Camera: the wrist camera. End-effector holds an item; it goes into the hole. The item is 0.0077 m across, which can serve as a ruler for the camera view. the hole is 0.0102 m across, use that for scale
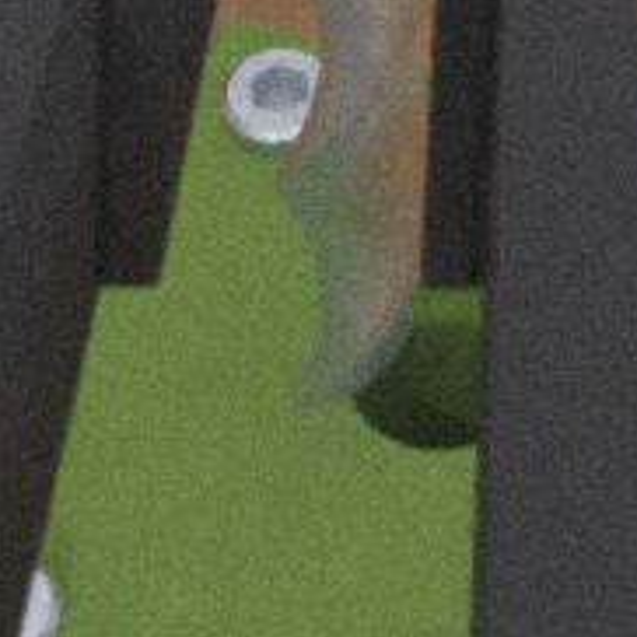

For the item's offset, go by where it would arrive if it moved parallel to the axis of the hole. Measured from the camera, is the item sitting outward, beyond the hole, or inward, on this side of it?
Inward
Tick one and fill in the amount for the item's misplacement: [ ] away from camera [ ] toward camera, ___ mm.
Toward camera, 3 mm
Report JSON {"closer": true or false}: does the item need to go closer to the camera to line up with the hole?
{"closer": false}
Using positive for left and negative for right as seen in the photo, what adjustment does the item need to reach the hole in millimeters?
-5 mm
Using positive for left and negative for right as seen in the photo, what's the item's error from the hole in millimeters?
+5 mm
